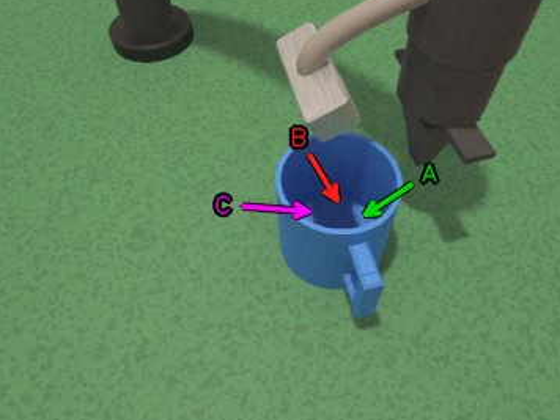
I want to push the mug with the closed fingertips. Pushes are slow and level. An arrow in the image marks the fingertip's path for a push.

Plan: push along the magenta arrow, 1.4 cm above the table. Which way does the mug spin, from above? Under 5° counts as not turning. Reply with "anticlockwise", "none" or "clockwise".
clockwise
